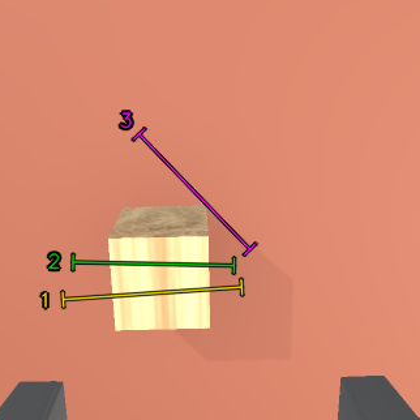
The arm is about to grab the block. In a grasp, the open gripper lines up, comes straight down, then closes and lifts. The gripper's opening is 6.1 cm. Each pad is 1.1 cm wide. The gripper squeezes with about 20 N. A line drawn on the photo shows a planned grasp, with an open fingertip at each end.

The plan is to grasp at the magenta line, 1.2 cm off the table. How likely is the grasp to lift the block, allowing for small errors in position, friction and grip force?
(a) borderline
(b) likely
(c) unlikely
c
